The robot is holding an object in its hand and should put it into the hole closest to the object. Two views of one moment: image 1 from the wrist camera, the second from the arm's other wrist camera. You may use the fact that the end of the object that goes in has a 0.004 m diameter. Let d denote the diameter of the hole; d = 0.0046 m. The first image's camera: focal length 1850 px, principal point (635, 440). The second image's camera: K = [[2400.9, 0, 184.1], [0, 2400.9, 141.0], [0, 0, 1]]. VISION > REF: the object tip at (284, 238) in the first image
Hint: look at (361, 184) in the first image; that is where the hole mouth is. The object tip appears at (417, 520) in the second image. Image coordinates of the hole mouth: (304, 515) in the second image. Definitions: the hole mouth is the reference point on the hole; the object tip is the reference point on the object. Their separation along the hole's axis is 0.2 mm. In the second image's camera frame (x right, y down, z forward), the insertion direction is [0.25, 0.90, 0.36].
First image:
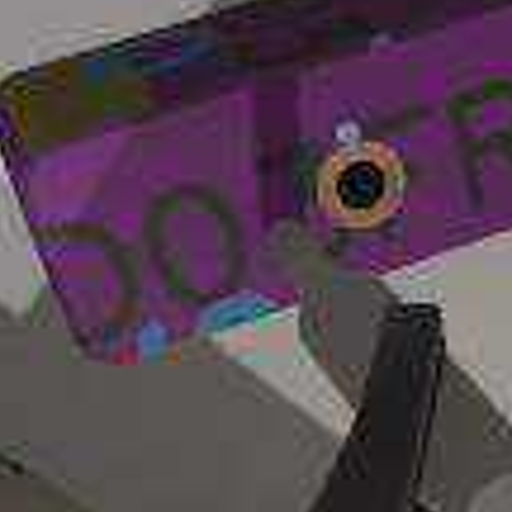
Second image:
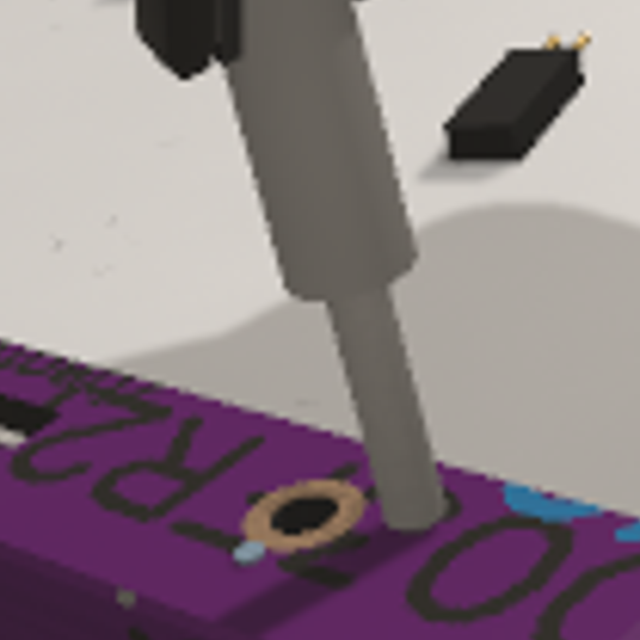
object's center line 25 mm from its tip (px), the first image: (376, 352)
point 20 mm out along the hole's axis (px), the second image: (230, 243)
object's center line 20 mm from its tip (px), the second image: (342, 239)
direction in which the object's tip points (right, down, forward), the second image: [0.26, 0.90, 0.34]
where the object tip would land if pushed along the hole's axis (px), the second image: (418, 523)
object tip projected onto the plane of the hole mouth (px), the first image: (283, 238)
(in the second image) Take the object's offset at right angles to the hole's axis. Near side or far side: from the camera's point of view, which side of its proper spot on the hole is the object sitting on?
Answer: Near side
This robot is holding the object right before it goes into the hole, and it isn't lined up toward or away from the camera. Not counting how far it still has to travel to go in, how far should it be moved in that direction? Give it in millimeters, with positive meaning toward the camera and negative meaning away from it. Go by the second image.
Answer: -4 mm
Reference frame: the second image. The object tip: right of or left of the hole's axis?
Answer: right
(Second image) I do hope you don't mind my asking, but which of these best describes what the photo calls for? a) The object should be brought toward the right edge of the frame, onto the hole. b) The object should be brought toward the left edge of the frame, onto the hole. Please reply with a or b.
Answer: b
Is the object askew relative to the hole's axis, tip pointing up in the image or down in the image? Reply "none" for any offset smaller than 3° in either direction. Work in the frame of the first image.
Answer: none
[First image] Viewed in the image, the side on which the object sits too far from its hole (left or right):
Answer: Left
